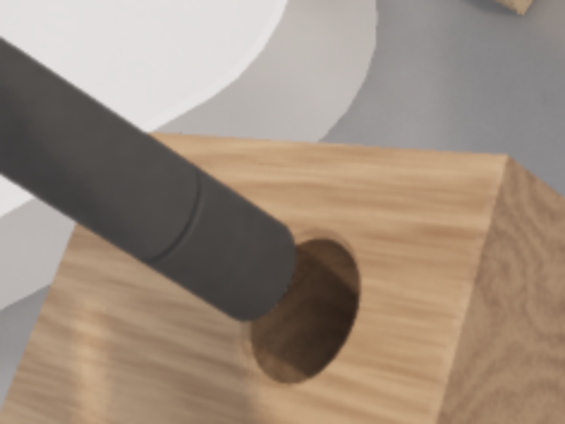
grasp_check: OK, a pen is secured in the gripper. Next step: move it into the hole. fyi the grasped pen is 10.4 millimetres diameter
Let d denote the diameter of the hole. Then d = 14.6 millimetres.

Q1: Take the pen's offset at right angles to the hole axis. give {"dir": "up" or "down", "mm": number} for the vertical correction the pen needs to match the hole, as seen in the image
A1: {"dir": "down", "mm": 1}
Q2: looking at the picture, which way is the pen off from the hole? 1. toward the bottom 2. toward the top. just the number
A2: 2
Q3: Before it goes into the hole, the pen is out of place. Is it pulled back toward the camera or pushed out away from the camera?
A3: Pushed out
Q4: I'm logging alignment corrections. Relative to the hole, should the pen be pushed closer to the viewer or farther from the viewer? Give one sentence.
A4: It should be pushed closer to the viewer.
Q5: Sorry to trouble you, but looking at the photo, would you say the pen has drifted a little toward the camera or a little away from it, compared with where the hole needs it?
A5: away
